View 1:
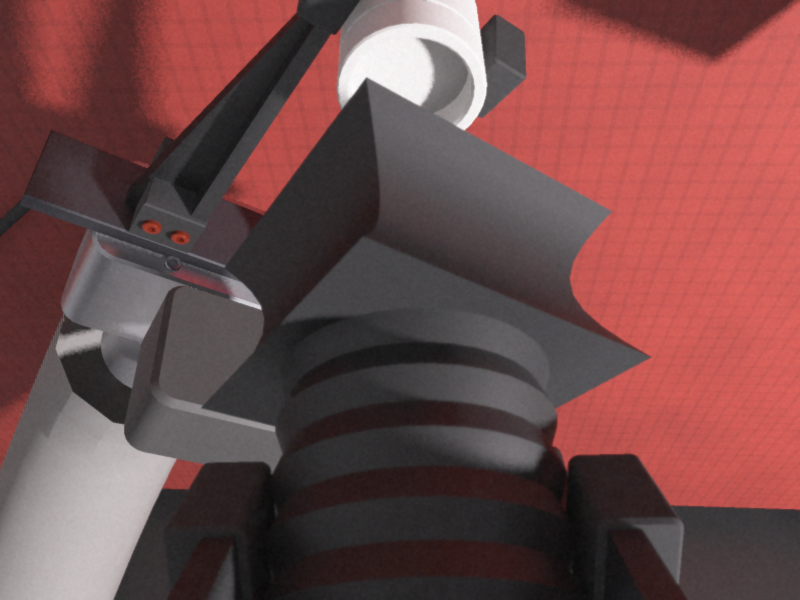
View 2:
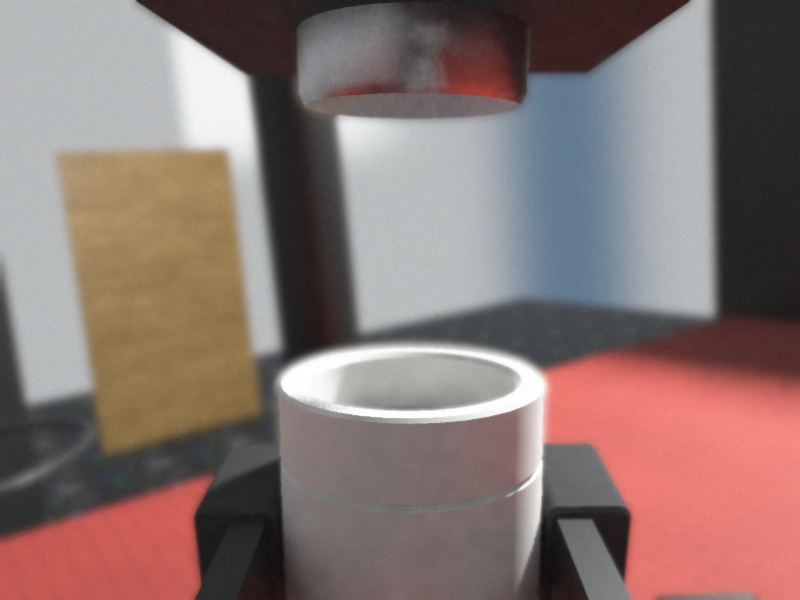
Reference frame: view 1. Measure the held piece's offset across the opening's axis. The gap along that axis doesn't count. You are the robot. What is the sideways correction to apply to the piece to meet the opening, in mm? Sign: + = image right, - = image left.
+1 mm

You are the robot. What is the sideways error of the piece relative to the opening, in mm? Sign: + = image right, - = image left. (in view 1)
-1 mm

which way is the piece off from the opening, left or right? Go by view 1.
left

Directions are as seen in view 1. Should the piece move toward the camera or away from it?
toward
